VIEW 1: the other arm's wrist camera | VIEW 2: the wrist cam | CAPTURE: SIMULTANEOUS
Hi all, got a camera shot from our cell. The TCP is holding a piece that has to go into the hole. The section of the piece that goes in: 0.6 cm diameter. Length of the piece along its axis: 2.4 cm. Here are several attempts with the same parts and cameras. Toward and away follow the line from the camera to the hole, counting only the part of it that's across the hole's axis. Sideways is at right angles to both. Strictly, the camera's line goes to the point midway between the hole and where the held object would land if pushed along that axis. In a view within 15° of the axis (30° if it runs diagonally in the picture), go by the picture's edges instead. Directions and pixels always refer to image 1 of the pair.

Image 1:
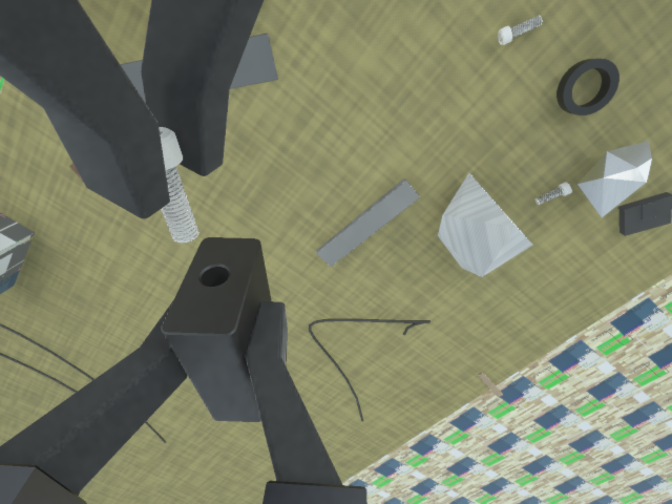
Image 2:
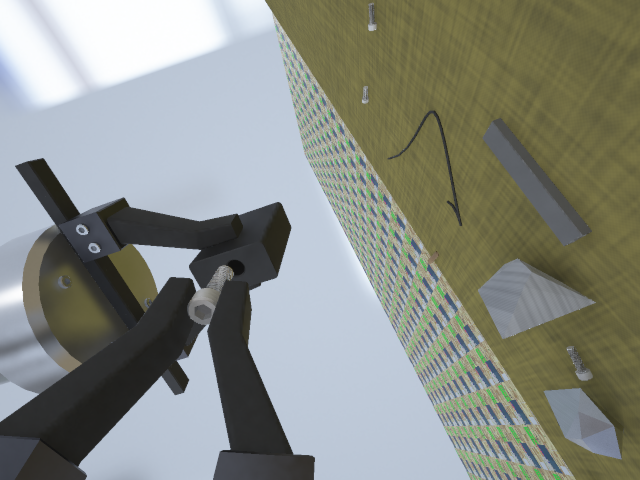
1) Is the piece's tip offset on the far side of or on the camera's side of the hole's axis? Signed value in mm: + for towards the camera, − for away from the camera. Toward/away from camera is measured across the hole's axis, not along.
-3.6

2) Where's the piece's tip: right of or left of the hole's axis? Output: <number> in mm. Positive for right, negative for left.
-3.0
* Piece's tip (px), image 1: [186, 235]

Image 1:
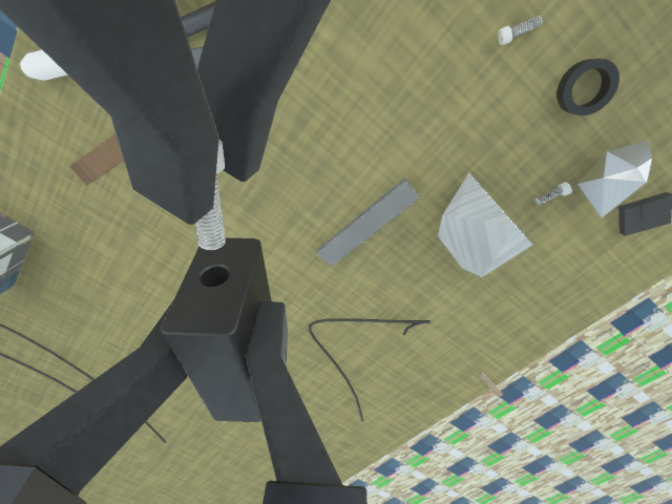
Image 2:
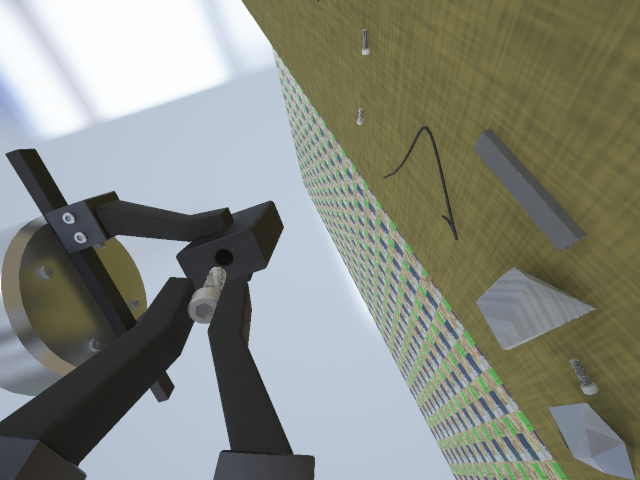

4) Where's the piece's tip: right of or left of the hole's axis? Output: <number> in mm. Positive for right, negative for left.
1.8
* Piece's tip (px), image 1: [212, 243]

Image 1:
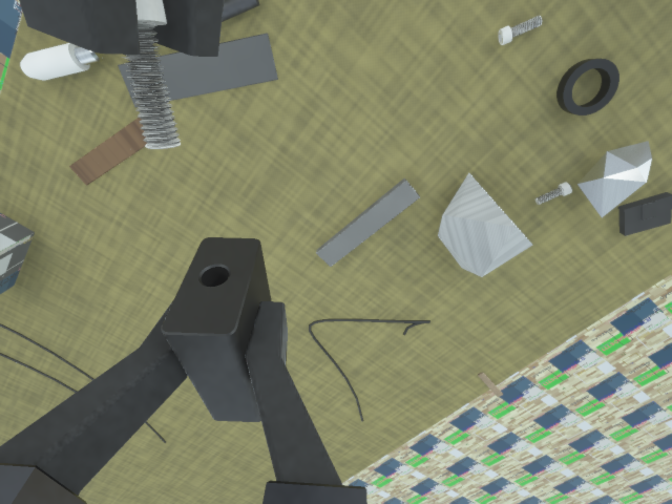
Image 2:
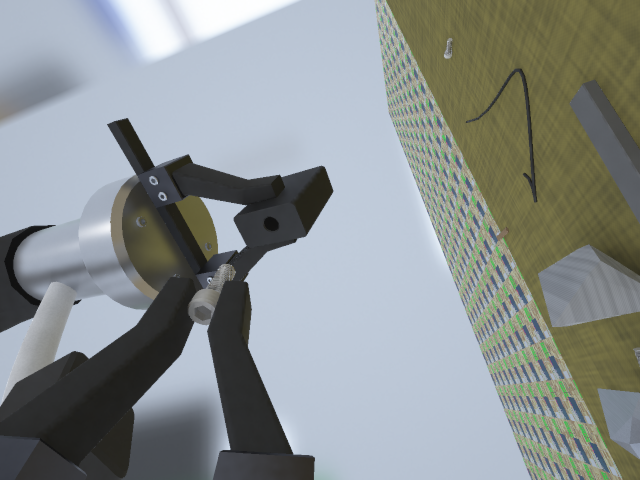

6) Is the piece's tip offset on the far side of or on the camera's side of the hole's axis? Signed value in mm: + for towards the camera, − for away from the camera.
0.9

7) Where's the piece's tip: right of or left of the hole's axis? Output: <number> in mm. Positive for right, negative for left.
-1.1
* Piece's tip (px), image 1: [163, 145]

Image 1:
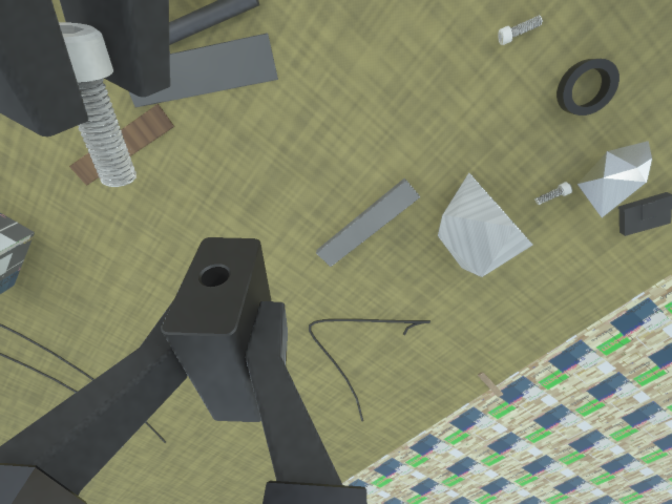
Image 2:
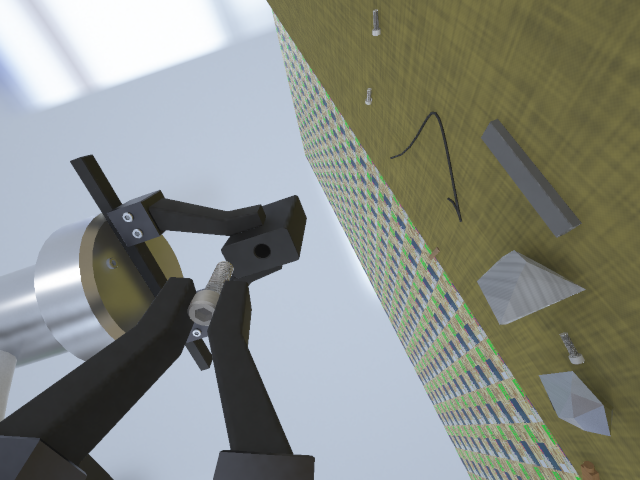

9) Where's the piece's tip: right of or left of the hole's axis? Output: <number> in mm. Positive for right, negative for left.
-10.2
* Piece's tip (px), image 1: [119, 178]
